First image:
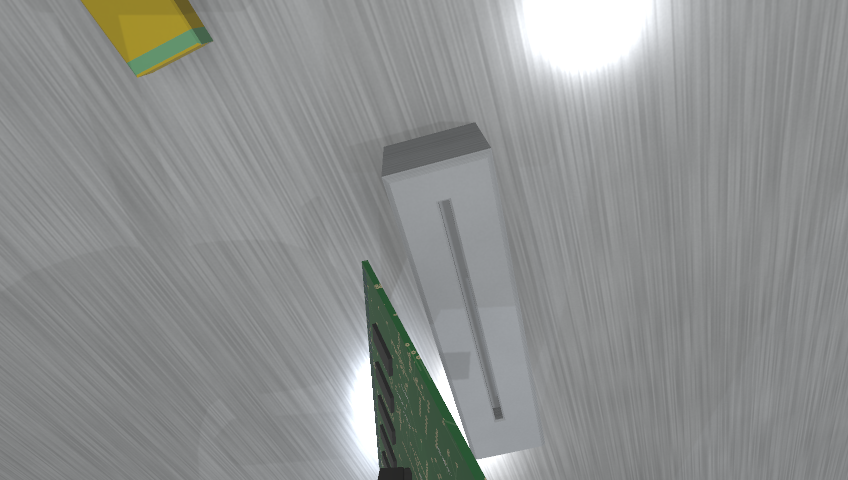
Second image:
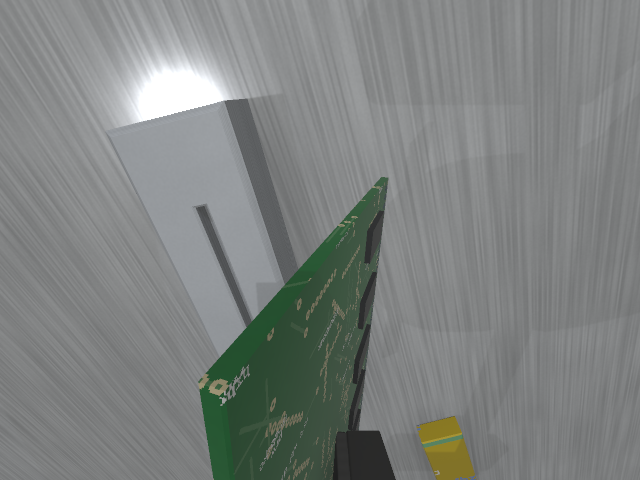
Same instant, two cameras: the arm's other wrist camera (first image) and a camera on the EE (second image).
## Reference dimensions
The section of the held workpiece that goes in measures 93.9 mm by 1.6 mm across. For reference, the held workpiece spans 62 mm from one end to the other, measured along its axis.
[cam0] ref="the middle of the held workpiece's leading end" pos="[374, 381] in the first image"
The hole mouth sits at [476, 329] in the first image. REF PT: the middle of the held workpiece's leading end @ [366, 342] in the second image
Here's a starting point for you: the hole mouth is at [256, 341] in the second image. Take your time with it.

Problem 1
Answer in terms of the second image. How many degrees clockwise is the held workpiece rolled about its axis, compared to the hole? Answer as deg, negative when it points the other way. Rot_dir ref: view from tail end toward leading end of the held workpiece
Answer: 14
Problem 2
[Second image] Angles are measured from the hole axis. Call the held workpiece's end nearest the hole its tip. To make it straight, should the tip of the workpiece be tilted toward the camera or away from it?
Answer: The tip should be tilted 3° toward the camera.
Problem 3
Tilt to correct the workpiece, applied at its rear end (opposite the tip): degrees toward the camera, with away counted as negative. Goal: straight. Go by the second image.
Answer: -3°
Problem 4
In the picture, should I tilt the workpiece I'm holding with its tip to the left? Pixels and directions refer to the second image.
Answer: Yes
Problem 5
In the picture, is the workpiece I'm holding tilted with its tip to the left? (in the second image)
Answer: No
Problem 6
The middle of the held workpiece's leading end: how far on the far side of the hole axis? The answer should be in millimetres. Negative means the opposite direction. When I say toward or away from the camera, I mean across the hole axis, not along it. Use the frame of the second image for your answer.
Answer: -11.2
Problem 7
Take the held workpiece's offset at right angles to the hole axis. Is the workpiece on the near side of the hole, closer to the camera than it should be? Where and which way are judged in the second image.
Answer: Yes
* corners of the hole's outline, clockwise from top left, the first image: [439, 206], [449, 204], [503, 417], [495, 419]
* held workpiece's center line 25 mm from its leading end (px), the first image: [401, 450]
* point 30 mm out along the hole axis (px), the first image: [494, 403]
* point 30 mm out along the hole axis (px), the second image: [233, 432]
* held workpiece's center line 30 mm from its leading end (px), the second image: [336, 439]
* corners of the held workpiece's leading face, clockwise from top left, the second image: [380, 187], [387, 187], [356, 448], [352, 446]
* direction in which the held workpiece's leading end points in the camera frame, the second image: [0.33, -0.35, 0.88]
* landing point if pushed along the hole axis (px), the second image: [361, 317]
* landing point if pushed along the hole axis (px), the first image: [375, 356]
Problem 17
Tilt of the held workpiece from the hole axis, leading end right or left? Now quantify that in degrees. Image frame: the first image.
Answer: left, 19°
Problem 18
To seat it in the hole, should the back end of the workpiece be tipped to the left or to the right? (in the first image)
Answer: left
